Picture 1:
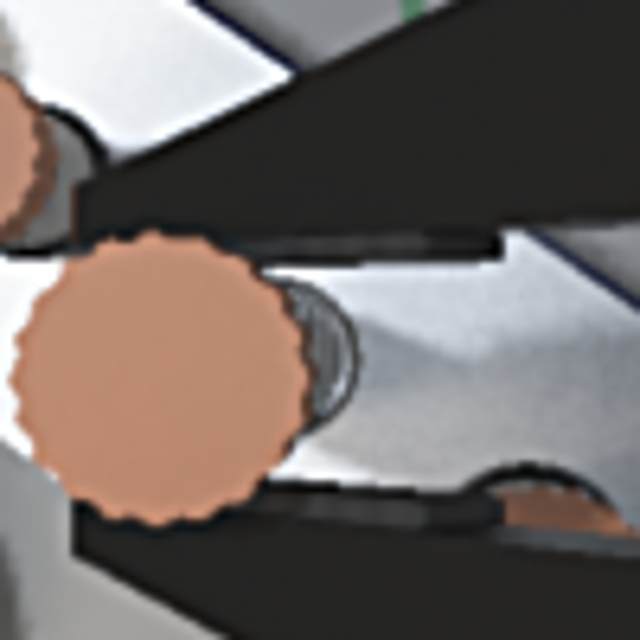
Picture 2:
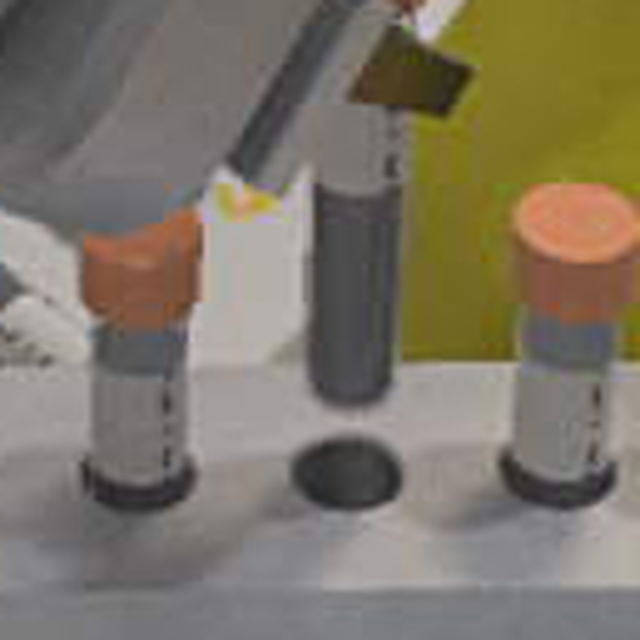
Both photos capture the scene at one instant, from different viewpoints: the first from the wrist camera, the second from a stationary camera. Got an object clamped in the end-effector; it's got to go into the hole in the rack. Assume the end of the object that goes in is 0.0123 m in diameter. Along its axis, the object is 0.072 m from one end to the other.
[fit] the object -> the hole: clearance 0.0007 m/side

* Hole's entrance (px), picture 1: [268, 358]
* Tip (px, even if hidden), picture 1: [263, 357]
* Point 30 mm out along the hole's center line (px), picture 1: [237, 364]
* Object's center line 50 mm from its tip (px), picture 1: [198, 370]
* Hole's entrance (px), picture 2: [347, 470]
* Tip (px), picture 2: [348, 388]
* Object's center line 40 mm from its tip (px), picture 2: [359, 134]
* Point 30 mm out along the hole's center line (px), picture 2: [355, 288]
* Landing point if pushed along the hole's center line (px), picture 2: [344, 474]
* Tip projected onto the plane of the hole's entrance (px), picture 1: [277, 355]

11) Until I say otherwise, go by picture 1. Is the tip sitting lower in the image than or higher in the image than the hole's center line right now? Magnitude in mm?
Higher, 0.3 mm

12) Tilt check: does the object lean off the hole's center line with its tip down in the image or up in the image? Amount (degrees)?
0°

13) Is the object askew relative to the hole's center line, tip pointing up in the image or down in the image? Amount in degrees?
0°
